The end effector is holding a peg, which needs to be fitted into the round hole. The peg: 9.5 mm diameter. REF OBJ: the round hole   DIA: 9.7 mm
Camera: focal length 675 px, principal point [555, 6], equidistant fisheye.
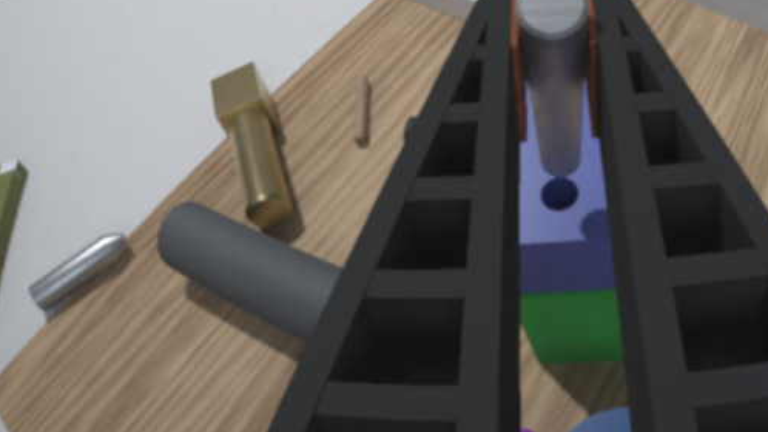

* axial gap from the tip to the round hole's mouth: 14.8 mm
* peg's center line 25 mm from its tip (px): [558, 125]
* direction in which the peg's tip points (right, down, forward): [0.02, 0.47, 0.88]
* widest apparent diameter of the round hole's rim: 39 px
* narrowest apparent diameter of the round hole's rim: 33 px

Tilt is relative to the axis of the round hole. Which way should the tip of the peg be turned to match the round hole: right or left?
Right

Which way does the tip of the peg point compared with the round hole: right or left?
Left
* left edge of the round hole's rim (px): [540, 199]
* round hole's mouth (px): [559, 193]

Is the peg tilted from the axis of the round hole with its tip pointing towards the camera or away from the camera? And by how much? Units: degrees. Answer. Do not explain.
17° away

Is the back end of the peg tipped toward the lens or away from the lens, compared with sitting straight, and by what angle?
Toward the lens, 17°
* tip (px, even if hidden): [560, 158]
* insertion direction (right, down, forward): [0.14, 0.69, 0.71]
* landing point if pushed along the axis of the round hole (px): [568, 188]
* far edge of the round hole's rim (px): [554, 177]
